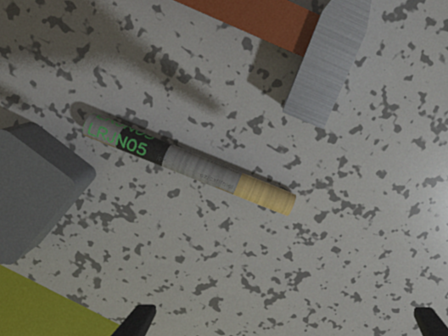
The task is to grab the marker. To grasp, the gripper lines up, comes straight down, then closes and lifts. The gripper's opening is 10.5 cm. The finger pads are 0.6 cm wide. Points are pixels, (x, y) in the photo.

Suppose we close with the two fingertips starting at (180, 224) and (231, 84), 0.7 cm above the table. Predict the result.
It's held firmly, and lifts cleanly.
